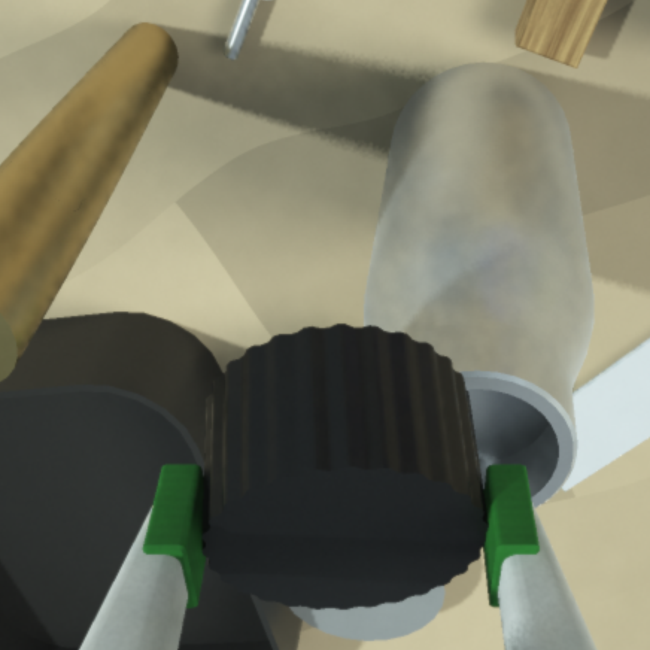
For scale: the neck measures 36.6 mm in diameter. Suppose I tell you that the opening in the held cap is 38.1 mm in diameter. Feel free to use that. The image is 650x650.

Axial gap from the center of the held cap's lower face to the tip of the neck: 11.6 mm
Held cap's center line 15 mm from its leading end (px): x=343, y=493
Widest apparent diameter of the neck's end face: 194 px
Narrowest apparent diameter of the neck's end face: 145 px
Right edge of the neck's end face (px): x=571, y=463
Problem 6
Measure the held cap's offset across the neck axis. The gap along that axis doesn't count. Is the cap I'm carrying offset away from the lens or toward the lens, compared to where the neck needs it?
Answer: It's offset toward the lens.
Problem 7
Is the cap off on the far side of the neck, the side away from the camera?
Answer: No
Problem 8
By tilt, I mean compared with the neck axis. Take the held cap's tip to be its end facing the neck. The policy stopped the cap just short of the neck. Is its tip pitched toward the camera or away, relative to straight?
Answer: Its tip is pitched toward the camera.
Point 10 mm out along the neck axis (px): x=474, y=493
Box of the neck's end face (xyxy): [379, 377, 572, 522]
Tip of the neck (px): x=475, y=455
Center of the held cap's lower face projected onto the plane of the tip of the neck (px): x=346, y=371
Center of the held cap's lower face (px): x=339, y=415
